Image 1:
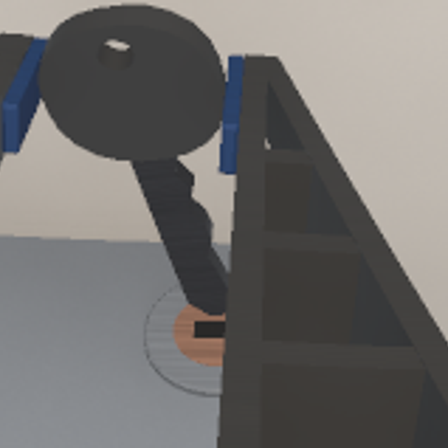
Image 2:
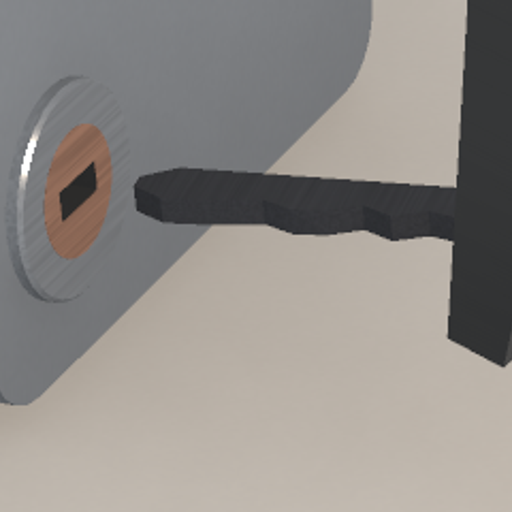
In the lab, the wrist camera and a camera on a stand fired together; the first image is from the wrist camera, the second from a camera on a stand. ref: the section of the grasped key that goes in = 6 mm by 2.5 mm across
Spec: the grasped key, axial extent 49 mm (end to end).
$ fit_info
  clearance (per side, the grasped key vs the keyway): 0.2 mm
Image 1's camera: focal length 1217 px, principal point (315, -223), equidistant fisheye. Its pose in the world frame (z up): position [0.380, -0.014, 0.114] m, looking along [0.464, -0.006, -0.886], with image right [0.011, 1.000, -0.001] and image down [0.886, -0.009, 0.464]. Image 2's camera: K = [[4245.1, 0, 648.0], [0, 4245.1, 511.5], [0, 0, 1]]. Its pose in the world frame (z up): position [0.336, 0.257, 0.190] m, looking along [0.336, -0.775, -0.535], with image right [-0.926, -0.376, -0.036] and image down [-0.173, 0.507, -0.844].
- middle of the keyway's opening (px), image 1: (218, 329)
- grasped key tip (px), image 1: (217, 307)
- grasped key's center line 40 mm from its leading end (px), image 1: (131, 81)
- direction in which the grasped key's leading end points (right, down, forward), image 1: [0.18, 0.87, 0.46]
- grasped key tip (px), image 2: (138, 193)
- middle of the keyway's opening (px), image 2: (78, 191)
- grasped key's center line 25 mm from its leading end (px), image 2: (415, 213)
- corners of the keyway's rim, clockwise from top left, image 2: (58, 193), (94, 160), (97, 189), (62, 222)
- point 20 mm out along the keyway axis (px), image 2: (282, 225)
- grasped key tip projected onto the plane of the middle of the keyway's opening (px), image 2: (74, 183)
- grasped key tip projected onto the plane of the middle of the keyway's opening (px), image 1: (220, 335)
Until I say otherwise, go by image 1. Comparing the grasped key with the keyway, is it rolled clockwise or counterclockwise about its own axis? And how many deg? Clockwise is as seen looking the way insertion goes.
0 degrees
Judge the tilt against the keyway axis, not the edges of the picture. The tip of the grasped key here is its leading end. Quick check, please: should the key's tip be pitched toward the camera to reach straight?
No
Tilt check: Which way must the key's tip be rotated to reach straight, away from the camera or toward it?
The tip must be rotated 2° away from the camera.
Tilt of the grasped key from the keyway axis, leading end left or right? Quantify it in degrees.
right, 10 degrees
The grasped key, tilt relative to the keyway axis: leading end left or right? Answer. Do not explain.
right
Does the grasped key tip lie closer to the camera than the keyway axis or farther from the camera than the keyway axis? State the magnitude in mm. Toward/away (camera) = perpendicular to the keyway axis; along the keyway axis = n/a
closer, 1 mm
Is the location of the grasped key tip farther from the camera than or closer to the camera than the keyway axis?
closer
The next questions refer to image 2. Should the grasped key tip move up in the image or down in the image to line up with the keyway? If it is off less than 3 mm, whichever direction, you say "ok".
ok
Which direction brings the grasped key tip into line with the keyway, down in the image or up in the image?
down
